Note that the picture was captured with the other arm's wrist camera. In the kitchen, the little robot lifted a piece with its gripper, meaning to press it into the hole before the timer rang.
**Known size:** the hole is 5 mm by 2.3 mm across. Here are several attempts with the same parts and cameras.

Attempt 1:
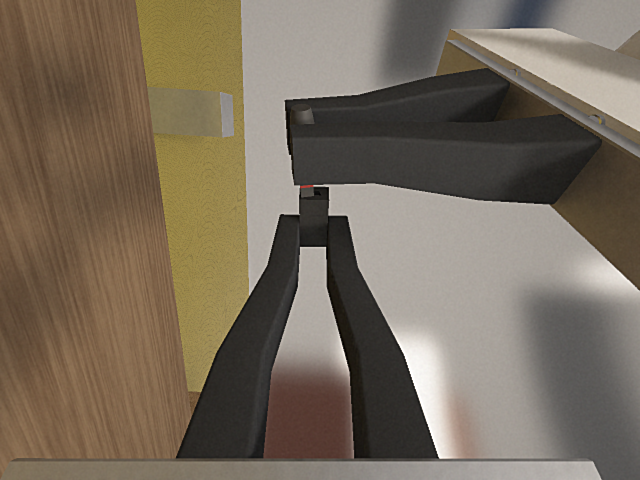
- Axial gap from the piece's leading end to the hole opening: 1 mm

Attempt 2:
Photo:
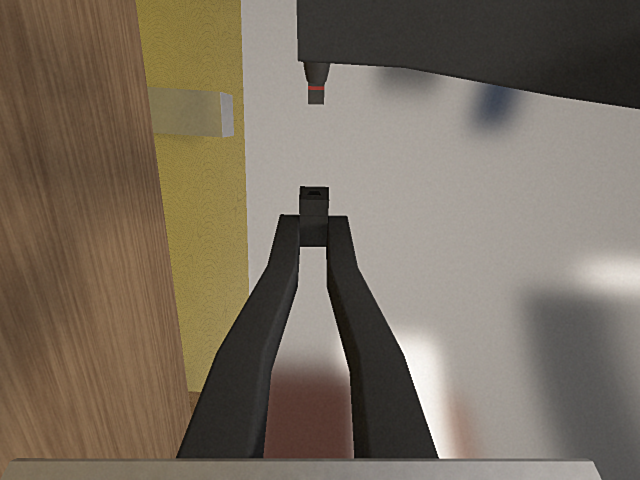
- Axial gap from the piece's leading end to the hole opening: 30 mm
